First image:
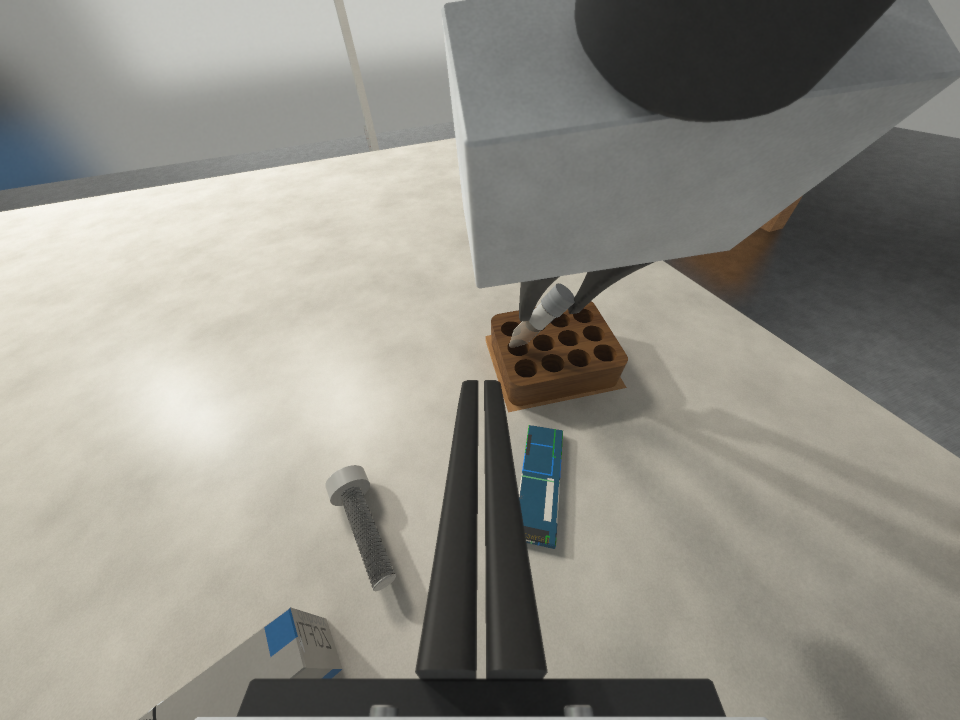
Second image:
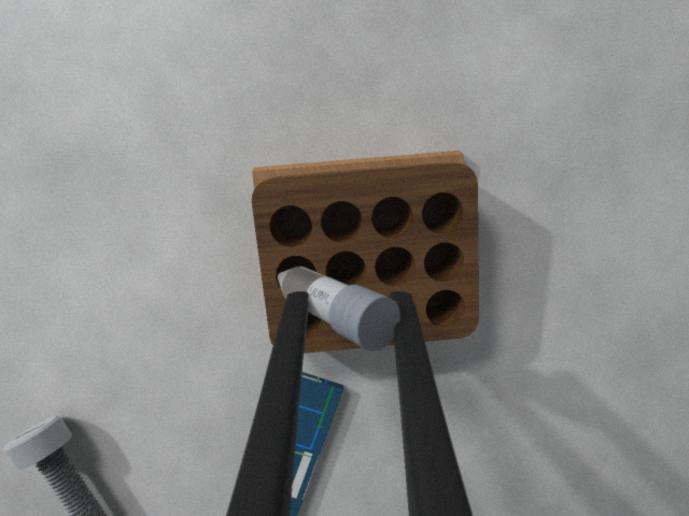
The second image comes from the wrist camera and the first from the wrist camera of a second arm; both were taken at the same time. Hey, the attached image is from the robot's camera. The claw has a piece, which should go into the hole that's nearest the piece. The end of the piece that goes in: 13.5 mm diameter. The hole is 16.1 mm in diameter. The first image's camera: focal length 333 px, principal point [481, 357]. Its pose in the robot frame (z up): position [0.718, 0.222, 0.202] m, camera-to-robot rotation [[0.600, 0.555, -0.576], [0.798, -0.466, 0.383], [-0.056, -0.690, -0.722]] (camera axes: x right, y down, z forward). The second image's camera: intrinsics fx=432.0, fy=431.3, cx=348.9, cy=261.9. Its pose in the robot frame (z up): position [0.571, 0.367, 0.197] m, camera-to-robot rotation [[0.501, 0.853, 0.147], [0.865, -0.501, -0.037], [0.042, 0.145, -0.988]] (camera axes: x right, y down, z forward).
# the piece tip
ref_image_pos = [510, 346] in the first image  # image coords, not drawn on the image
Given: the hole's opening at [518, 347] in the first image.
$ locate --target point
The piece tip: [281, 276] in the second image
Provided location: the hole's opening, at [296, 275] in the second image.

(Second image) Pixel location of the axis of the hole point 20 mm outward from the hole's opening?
[292, 290]
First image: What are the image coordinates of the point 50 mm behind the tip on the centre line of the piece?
[558, 300]
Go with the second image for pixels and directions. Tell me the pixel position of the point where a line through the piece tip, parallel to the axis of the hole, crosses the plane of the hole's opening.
[282, 275]
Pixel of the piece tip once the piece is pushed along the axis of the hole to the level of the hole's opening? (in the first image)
[510, 348]
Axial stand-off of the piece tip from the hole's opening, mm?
2.2 mm
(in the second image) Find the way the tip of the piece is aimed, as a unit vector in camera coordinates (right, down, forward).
[-0.61, -0.21, 0.76]
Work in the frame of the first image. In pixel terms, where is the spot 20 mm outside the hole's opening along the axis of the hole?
[519, 328]
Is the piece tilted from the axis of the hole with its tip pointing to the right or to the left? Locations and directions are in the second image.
left
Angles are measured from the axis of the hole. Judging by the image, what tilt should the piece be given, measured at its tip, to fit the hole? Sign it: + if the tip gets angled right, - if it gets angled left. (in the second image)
33°
